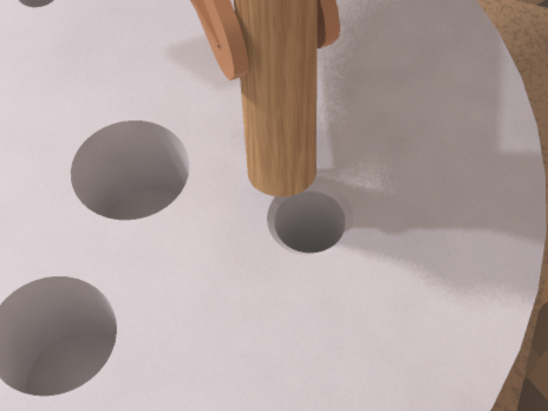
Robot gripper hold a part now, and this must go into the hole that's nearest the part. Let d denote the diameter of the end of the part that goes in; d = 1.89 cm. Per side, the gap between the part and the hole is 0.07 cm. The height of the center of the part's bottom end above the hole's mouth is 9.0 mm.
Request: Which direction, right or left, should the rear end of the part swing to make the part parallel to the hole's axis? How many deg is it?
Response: right, 0.7 degrees

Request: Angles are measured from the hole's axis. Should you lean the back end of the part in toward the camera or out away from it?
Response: toward

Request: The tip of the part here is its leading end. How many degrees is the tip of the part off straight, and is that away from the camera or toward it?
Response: 11.0°, toward the camera

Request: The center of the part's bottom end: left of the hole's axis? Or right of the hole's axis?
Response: left

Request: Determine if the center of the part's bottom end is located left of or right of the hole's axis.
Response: left

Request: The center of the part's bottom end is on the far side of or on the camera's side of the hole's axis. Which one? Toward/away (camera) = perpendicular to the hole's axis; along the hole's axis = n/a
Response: far side

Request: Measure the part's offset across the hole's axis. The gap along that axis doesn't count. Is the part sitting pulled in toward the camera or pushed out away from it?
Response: Pushed out away from the camera, 8.5 mm.

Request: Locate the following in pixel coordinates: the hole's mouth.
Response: (310, 218)

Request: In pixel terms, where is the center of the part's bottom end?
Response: (282, 175)

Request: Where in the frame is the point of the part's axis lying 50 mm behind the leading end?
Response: (276, 23)

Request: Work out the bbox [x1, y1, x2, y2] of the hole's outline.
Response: [274, 187, 345, 249]

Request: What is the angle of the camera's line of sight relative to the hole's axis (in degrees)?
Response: 30.4 degrees

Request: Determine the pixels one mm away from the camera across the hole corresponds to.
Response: 3.1

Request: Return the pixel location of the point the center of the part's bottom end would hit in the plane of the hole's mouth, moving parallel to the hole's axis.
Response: (282, 192)
